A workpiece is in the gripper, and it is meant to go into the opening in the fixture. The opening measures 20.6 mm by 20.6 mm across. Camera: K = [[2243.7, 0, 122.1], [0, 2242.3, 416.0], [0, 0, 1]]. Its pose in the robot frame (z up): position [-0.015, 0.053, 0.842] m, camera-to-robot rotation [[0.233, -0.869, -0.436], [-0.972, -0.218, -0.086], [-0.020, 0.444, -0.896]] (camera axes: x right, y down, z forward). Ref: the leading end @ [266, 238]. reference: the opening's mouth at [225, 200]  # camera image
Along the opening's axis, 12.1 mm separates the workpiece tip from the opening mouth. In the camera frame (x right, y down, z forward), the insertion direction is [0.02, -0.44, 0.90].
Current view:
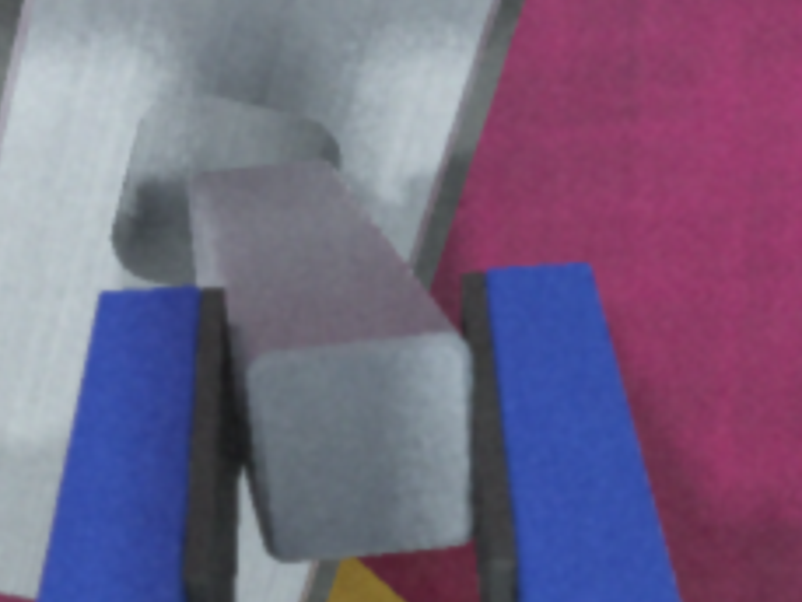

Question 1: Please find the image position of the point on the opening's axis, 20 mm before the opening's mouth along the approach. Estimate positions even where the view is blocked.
[229, 278]

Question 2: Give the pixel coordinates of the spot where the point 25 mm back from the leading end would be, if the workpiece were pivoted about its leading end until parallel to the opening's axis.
[277, 348]

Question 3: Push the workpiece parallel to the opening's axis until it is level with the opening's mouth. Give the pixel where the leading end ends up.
[262, 192]

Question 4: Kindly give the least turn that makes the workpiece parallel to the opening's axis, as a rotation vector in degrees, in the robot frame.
[0, -12, 0]

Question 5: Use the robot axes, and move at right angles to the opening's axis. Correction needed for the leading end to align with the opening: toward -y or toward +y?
+y

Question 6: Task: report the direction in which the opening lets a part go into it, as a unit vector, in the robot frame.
[0.00, 0.00, -1.00]

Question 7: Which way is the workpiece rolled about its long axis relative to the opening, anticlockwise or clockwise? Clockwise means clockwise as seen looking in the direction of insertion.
Anticlockwise

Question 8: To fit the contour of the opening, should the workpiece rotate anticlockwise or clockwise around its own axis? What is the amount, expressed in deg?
20° clockwise

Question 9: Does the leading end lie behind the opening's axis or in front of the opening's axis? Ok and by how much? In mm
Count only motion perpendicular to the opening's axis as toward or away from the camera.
0.5 mm in front

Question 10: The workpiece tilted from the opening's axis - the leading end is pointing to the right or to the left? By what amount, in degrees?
4° left

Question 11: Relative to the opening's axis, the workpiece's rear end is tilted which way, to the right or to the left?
Right

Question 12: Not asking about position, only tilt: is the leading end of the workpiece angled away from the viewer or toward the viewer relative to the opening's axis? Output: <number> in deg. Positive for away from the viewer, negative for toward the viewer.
11

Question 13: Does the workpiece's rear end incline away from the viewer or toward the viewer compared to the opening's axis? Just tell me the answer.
Toward

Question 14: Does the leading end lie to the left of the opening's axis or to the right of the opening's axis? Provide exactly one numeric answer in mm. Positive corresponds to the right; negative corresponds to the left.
3.7

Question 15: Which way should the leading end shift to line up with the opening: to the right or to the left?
Left

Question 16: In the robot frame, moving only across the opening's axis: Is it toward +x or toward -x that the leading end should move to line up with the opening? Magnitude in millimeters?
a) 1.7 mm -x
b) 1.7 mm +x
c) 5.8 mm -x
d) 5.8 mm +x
a
